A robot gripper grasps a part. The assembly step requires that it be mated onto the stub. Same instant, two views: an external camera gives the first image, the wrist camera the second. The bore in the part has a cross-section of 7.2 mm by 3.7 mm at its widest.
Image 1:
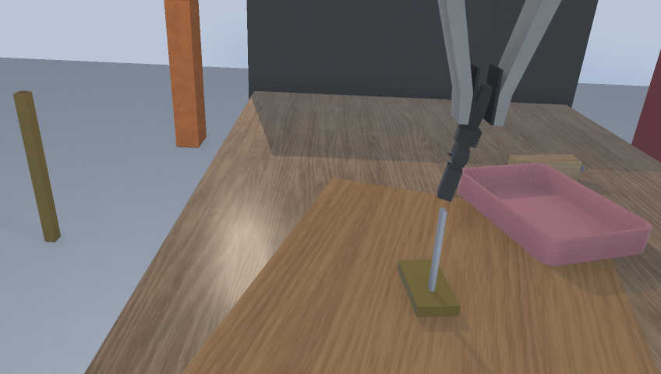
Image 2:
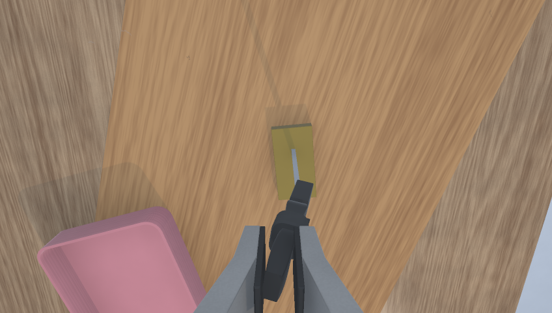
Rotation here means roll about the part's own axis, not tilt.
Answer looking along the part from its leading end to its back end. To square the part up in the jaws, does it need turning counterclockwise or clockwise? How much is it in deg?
9 deg clockwise
